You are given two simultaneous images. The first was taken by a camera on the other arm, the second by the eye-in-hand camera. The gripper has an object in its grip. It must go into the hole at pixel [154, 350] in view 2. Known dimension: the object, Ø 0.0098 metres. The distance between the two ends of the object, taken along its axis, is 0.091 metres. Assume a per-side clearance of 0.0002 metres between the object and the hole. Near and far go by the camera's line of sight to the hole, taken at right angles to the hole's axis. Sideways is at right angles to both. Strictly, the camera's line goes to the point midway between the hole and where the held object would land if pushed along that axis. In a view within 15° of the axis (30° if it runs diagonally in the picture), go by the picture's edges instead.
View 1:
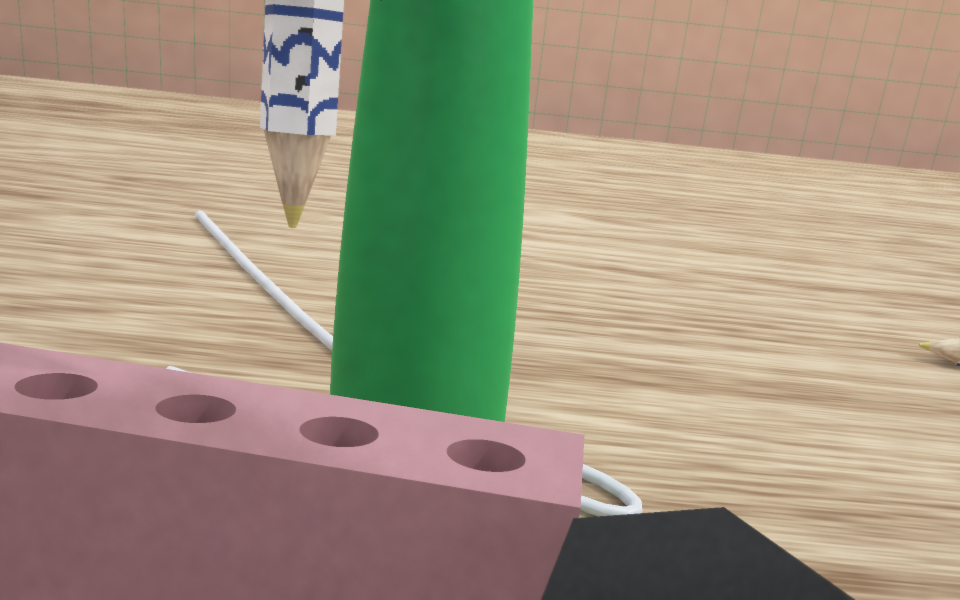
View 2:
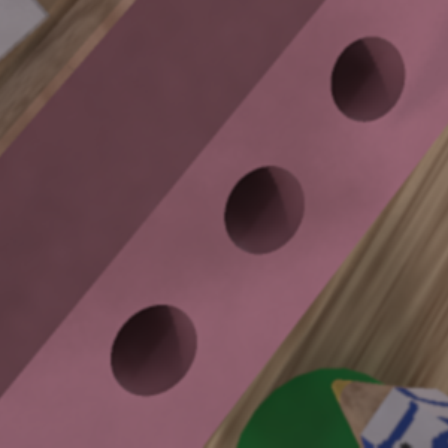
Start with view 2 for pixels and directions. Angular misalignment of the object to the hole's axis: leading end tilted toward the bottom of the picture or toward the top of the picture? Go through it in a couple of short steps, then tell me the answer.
Leading end at (336, 385)
10 mm back along its center line: (392, 425)
If it were straight, that would be at (389, 427)
The difference has a component of 3.5 px toward the top of the picture
At about 11.41 px/mm, that's 3.5 / 11.41 = 0.3 mm
Its back end leans asin(0.3 / 10) = 2° that way, so its leading end points toward the bottom of the picture
Answer: down
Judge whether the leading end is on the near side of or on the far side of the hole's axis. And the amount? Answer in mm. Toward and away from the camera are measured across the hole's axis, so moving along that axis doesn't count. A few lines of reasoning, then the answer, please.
View 2: leading end at (336, 385), hole at (154, 350)
View 1: leading end at (292, 227), hole at (339, 431)
Let g be the gap along the axis, d the offset away from view 2's camera, and s the offset downward in view 2
s ≈ -9.4 mm
In view 2 it looks 15.2 mm out along the axis: 0.51 g + 0.86 d + 0.05 s = 15.2
In view 1 it looks 25.3 mm out along the axis: 0.93 g + 0.37 d - 0.09 s = 25.3
Solving: g = 24.9 mm, d = 3.4 mm
Answer: far side, 3.4 mm
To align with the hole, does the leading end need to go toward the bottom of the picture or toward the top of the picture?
down
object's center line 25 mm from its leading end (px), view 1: (303, 25)
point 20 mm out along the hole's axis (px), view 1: (353, 281)
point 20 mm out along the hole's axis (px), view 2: (229, 425)
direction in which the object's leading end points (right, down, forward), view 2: [-0.51, -0.06, 0.86]
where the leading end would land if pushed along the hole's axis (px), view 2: (230, 299)
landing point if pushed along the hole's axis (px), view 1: (278, 410)
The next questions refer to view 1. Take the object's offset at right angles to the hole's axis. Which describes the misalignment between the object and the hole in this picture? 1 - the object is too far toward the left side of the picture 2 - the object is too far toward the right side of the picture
1
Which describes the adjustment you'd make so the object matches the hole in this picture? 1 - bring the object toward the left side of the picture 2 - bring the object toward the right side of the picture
2
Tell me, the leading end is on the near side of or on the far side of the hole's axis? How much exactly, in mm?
far side, 5.9 mm
